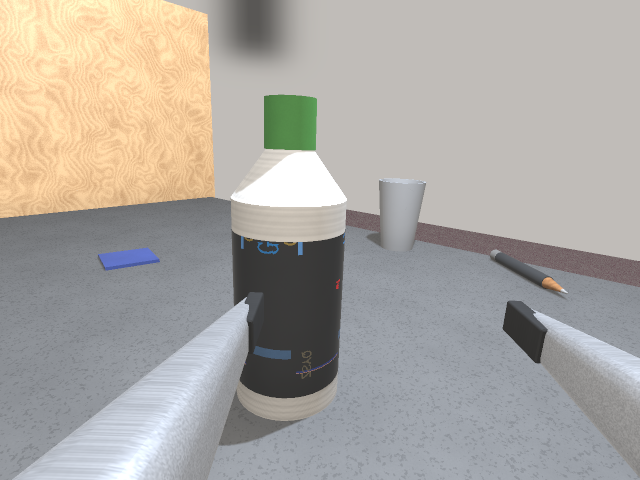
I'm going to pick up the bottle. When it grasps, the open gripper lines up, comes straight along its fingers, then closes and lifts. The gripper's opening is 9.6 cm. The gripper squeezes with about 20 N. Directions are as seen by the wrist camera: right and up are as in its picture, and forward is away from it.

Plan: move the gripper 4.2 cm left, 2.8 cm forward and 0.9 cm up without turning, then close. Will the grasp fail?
Yes

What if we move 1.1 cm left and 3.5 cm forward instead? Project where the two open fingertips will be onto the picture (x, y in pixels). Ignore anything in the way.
[252, 294] and [446, 300]

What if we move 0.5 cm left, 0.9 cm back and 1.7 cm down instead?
[247, 358] and [503, 366]

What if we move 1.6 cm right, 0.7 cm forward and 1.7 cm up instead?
[304, 264] and [533, 271]

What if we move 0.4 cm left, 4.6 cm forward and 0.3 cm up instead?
[269, 285] and [452, 291]

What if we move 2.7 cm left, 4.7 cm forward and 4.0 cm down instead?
[225, 366] and [407, 372]

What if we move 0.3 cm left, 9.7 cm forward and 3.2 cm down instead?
[281, 329] and [425, 333]

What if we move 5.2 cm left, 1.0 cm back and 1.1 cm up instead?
[120, 282] and [379, 290]

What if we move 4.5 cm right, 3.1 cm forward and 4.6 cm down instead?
[366, 390] and [564, 396]
